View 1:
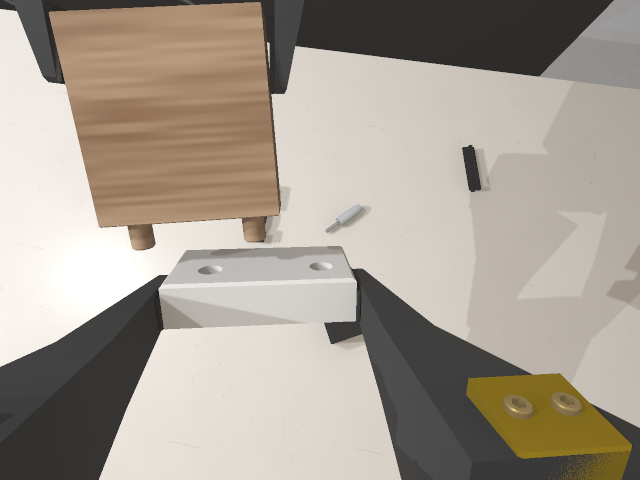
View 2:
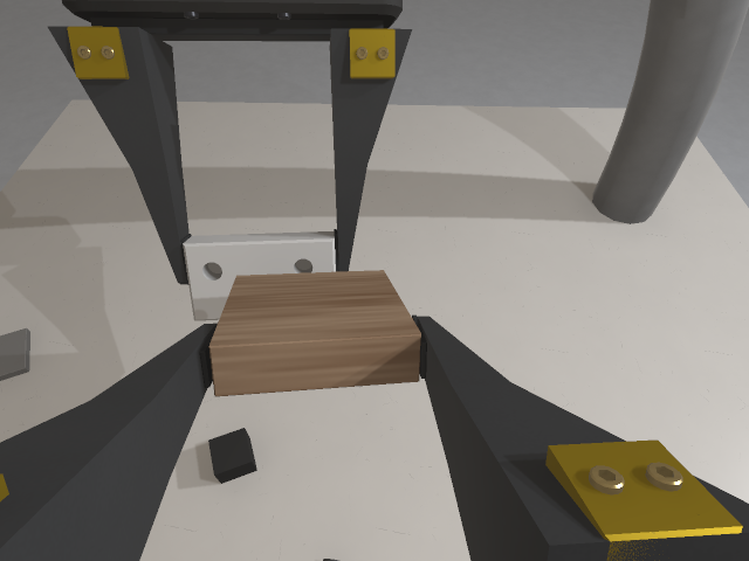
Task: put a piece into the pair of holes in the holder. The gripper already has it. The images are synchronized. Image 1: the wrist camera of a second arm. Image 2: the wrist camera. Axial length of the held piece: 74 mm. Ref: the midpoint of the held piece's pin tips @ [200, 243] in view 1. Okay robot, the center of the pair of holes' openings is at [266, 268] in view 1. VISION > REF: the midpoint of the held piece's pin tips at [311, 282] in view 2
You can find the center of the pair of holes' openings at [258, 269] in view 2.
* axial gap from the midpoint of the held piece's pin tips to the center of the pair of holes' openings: 8.6 mm
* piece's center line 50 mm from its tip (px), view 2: [316, 330]
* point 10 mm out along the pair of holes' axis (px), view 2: [255, 276]
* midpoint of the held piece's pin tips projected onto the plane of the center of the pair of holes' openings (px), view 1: [202, 265]
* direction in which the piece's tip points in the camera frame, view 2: [-0.16, -0.32, 0.94]

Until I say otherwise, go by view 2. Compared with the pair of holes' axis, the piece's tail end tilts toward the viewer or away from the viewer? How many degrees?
toward, 1 deg

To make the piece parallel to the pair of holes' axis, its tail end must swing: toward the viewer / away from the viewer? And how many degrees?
away, 1 deg

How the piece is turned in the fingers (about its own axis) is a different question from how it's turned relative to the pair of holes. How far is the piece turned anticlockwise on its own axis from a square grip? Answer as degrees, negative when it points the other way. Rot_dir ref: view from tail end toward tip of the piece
-1
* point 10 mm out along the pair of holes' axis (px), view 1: [265, 241]

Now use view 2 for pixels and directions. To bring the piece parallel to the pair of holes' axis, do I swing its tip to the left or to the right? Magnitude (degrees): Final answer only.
right, 3 deg

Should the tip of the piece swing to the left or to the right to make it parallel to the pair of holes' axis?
right
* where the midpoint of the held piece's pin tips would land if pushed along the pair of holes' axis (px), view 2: [312, 276]
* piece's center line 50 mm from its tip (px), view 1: [177, 96]

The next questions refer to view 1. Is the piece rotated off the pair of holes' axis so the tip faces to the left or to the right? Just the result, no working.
right

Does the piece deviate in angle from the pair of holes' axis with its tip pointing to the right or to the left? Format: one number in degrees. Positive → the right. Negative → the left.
3
